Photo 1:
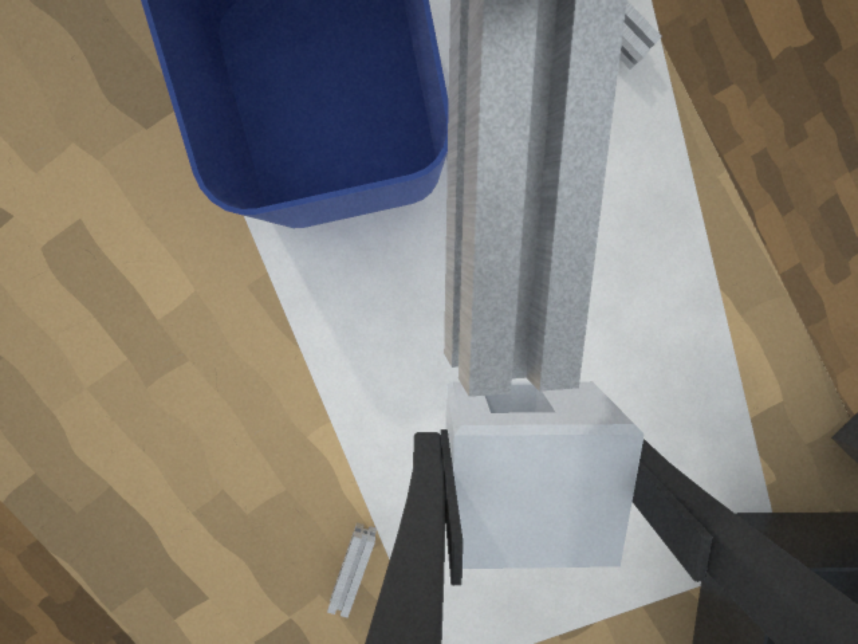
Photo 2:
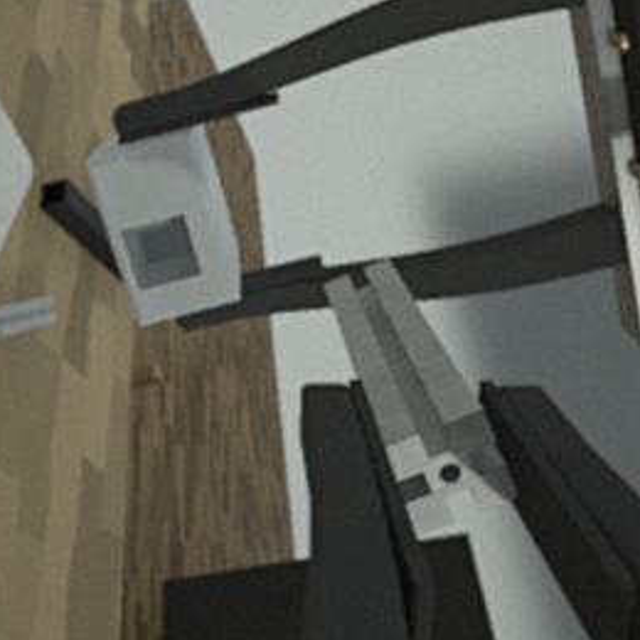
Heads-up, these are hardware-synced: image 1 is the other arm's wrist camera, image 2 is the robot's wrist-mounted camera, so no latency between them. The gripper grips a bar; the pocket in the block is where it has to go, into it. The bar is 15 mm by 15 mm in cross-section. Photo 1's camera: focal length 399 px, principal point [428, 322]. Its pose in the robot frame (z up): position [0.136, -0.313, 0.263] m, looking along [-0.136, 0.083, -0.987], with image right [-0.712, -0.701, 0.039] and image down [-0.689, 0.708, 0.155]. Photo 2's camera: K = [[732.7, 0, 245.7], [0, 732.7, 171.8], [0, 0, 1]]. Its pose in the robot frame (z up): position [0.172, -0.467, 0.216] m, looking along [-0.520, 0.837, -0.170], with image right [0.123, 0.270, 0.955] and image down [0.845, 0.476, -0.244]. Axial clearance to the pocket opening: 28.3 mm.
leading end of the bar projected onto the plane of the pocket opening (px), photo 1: [494, 526]
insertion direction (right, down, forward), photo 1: [-0.01, 0.96, 0.28]
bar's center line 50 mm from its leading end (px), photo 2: [428, 426]
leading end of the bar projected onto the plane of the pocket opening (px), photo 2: [348, 258]
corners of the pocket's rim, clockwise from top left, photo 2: [119, 231], [183, 213], [202, 274], [139, 291]
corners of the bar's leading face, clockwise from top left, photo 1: [443, 354], [531, 349], [578, 388], [468, 396]
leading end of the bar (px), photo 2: [368, 300]
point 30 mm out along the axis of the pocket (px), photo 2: [148, 298]
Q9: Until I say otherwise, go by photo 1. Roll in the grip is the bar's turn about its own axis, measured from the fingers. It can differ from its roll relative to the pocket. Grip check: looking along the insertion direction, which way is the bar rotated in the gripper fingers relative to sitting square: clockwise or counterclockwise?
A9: Counterclockwise
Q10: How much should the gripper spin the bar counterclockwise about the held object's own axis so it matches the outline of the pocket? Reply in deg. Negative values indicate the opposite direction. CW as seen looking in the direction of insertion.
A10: -8.6
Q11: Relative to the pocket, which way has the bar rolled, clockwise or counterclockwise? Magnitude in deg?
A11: counterclockwise, 8.6 deg
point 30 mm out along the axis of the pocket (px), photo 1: [523, 291]
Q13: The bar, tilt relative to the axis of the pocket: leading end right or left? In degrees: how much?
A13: 0.0 deg
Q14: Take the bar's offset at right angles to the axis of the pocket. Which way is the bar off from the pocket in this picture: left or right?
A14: left
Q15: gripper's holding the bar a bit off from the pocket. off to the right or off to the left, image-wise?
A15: to the left
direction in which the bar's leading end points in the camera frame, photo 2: [-0.02, -0.22, 0.98]
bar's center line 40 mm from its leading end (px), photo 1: [525, 55]
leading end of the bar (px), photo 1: [504, 369]
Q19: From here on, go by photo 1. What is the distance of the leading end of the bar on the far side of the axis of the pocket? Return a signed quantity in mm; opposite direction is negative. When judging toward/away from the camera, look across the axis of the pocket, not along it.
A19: -48.2
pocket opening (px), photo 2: [161, 253]
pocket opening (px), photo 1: [515, 397]
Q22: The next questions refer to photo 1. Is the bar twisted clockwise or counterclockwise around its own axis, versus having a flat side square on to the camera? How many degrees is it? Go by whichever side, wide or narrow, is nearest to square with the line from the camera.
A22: counterclockwise, 21.7 deg
